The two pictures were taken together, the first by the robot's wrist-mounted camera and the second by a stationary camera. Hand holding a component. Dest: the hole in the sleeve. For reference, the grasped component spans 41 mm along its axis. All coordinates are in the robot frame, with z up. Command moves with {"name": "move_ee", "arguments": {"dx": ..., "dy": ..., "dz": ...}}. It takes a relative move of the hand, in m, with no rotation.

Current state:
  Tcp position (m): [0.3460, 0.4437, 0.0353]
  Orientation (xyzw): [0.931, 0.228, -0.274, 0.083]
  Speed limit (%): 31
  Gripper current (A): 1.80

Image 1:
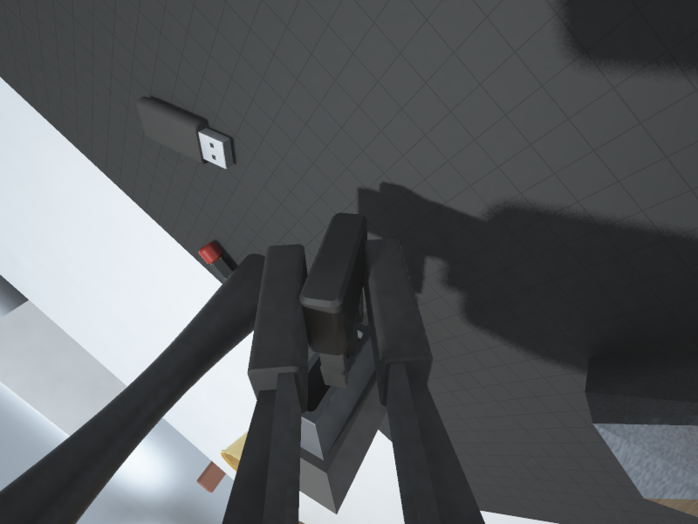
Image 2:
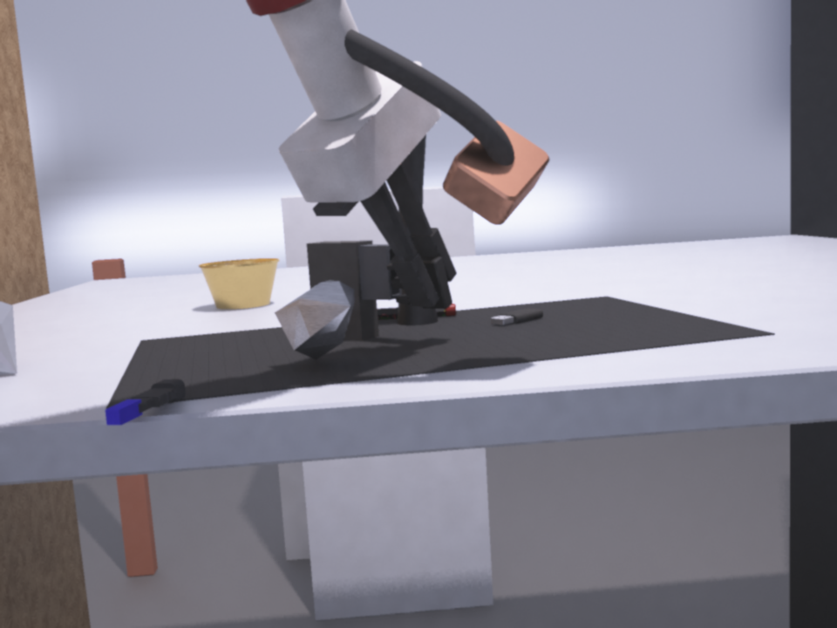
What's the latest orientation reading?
[0.931, 0.228, -0.274, 0.083]
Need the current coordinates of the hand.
[0.3460, 0.4437, 0.0353]
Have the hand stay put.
{"name": "move_ee", "arguments": {"dx": 0.0000, "dy": 0.0000, "dz": 0.0000}}
